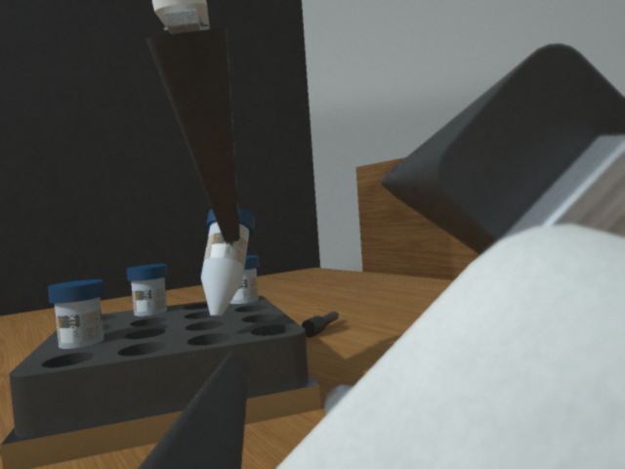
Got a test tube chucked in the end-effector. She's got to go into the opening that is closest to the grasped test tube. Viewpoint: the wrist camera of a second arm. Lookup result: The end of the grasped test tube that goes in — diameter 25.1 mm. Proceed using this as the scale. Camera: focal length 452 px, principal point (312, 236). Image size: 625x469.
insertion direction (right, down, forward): [0.07, 1.00, 0.05]
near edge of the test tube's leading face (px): (216, 315)
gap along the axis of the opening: 13 mm

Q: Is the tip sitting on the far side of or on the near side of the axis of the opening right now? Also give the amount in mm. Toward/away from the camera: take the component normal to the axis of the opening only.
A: Can't tell exactly from this view: probably between 7 mm to the near side and 3 mm to the far side. A closer look or another angle would help.
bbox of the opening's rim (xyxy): [186, 333, 231, 345]
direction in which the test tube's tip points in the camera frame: [-0.07, 0.91, -0.42]
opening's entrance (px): (209, 339)
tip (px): (215, 316)
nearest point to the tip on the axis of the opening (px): (207, 317)
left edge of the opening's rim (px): (186, 342)

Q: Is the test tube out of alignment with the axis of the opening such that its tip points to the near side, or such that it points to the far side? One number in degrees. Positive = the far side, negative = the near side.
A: -26

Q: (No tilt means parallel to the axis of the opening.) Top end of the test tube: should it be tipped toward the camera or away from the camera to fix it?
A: toward

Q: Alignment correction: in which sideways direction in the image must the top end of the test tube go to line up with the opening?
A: Left
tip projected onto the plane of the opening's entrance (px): (217, 337)
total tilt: 29°
